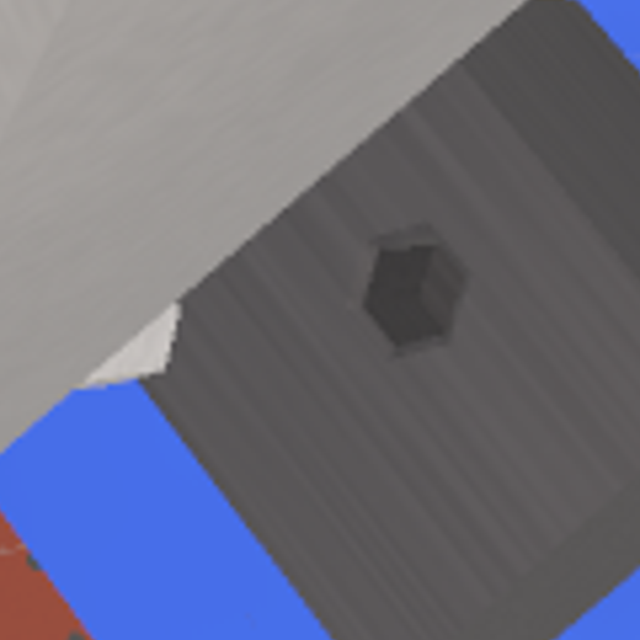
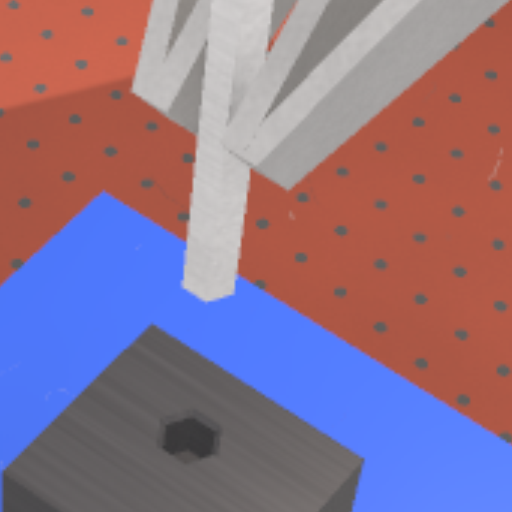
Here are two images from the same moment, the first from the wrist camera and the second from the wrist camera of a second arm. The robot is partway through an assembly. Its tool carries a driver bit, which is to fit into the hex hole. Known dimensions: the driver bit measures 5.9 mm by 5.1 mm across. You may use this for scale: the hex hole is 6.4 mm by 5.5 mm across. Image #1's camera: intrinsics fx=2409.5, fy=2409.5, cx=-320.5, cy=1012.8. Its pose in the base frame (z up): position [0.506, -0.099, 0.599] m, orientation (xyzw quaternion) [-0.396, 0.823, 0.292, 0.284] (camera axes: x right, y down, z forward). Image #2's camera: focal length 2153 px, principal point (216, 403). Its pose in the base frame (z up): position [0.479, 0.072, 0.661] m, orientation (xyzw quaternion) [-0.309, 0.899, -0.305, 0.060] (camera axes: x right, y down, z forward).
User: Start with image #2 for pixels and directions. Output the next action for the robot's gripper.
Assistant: It's lined up and straight, so slide it straight in.
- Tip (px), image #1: (133, 323)
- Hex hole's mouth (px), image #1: (406, 291)
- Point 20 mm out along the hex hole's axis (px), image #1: (210, 313)
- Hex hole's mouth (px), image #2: (189, 436)
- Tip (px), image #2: (209, 281)
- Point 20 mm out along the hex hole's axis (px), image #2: (202, 324)
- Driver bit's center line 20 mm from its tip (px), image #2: (225, 144)
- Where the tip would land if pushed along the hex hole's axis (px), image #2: (190, 437)
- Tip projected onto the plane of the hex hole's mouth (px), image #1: (408, 293)

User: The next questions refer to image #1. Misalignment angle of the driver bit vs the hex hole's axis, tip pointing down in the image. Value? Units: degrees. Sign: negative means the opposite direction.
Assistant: -0.1
